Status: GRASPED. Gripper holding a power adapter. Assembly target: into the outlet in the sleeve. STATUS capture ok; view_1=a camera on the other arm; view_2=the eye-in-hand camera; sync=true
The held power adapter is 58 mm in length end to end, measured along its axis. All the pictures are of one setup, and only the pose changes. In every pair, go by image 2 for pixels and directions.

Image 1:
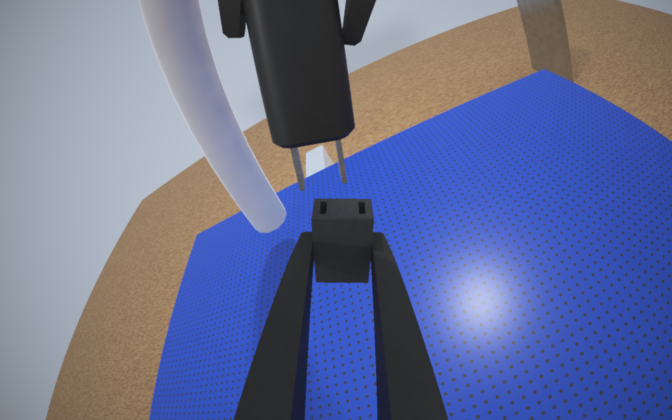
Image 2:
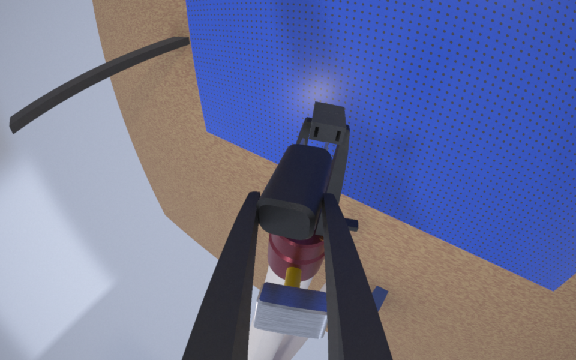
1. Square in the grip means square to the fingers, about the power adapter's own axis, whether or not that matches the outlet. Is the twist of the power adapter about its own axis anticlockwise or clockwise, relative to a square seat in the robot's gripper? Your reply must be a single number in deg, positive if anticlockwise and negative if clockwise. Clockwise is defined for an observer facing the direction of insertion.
0.5
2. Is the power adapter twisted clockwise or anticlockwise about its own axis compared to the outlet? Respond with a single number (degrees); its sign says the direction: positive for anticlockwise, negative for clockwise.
6.6
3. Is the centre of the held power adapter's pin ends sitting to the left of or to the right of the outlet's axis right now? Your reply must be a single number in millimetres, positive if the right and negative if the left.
-6.2
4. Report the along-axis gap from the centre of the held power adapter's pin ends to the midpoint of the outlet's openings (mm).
10.5 mm

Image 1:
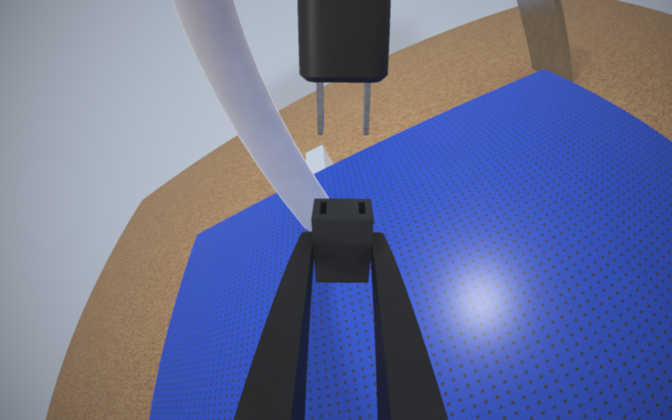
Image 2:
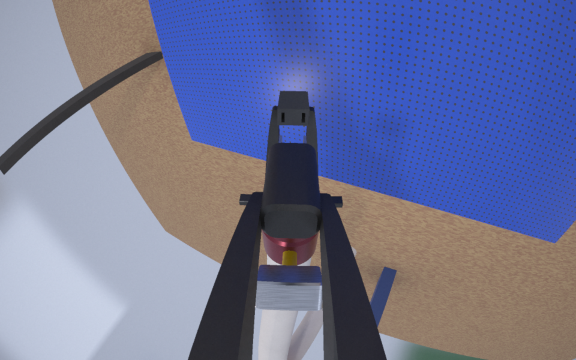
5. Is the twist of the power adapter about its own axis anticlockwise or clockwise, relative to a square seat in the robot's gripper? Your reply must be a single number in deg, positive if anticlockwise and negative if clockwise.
0.0
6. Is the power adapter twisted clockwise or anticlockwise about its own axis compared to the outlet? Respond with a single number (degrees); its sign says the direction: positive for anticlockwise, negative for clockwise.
0.0
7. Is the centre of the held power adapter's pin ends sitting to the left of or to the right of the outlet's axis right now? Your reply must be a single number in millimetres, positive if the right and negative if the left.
0.0
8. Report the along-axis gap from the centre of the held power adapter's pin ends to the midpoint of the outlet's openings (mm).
26.3 mm

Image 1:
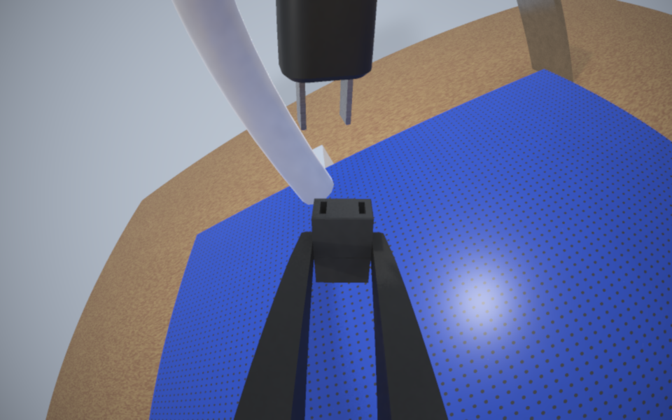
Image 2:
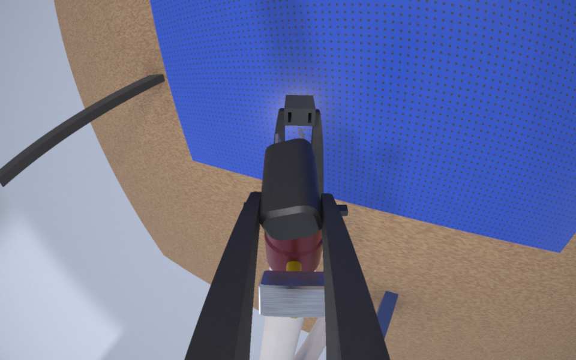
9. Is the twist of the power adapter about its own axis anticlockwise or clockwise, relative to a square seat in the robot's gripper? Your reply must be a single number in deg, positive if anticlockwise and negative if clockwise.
16.7
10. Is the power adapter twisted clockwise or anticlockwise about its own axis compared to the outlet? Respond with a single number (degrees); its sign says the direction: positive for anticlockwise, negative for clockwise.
16.8
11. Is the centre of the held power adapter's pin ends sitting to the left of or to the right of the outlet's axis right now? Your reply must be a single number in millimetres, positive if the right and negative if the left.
-5.6
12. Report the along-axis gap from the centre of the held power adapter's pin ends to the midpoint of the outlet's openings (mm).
28.6 mm
